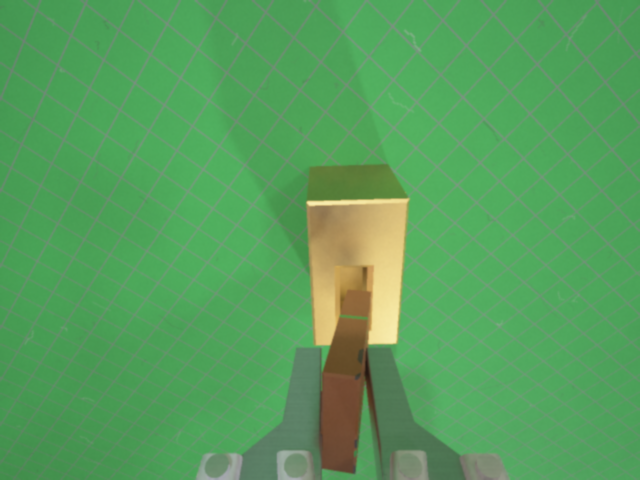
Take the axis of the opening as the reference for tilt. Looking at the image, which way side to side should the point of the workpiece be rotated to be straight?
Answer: Left

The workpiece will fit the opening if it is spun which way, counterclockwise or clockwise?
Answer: counterclockwise

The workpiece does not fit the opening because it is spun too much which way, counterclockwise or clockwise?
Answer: clockwise

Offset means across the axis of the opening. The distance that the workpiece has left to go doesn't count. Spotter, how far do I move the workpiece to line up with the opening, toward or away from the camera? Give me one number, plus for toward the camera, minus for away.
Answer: -1.4 mm

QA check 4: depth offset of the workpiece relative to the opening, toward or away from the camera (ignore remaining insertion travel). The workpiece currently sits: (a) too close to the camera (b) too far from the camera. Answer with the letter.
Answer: a

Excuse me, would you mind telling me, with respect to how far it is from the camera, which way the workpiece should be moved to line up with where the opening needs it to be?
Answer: Farther from the camera

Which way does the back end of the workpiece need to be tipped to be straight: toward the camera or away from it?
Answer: The back end needs to be tipped away from the camera.

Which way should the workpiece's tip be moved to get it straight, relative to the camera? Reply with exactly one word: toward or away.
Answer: toward

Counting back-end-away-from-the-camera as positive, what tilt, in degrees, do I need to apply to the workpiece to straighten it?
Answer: 15 degrees
